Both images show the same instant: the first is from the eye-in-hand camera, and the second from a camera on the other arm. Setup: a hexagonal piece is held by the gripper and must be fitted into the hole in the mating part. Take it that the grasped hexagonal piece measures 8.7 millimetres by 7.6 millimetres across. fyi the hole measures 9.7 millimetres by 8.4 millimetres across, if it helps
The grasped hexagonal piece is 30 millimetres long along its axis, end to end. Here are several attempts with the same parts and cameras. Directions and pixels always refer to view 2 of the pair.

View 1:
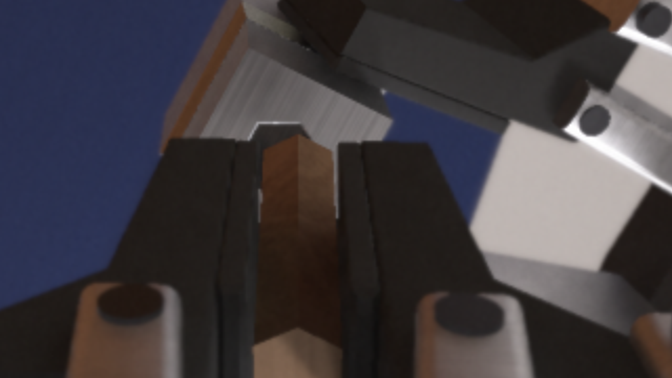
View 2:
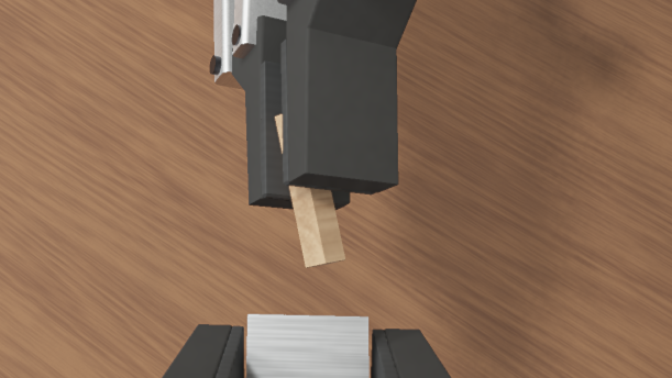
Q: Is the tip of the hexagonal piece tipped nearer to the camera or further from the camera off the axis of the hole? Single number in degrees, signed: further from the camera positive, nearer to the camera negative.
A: +3
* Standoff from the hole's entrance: 9.7 mm

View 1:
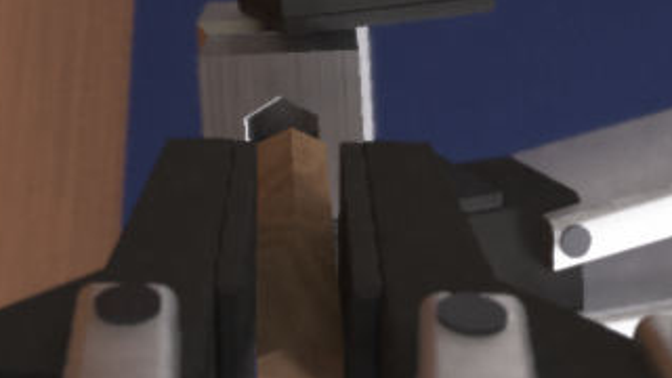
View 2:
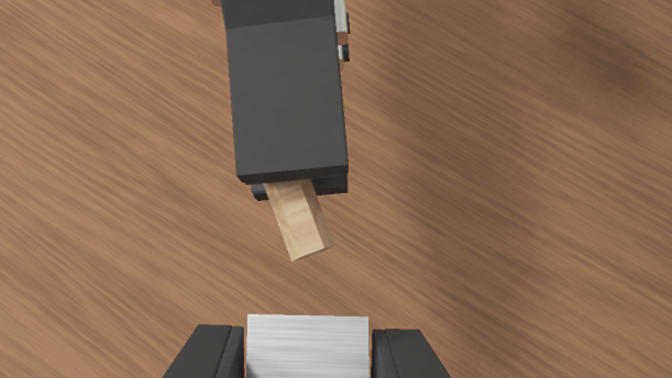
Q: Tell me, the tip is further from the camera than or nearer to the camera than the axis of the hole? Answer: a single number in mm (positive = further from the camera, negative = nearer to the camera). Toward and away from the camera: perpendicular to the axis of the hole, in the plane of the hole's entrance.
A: -1.4
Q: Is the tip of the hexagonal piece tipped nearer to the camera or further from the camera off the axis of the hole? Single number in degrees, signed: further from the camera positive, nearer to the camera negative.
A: +2
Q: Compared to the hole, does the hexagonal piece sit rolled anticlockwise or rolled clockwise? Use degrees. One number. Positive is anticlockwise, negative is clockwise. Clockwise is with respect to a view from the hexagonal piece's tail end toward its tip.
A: -3
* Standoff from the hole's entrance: 11.6 mm

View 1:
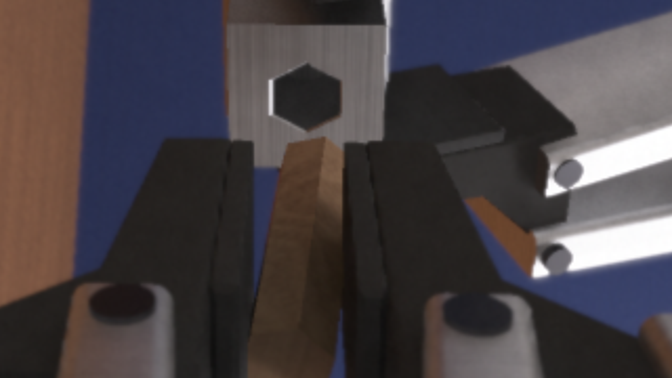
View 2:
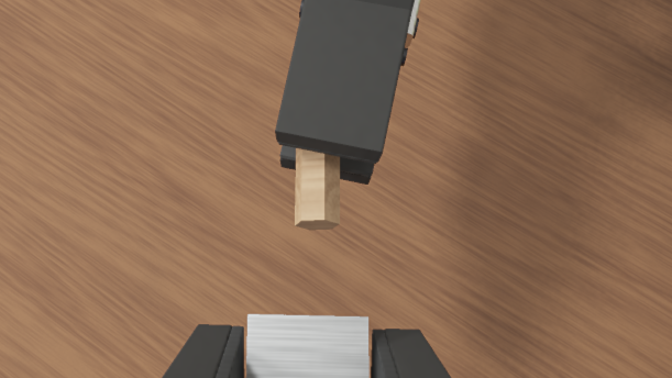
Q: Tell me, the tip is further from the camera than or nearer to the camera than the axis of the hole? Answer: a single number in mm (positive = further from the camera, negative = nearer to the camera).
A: -1.1
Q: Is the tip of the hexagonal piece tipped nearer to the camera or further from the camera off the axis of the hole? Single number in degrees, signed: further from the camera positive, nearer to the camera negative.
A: -6
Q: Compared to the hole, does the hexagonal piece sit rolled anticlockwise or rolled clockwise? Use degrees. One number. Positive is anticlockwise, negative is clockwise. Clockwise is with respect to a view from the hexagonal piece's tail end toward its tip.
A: -13
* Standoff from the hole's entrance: 17.0 mm
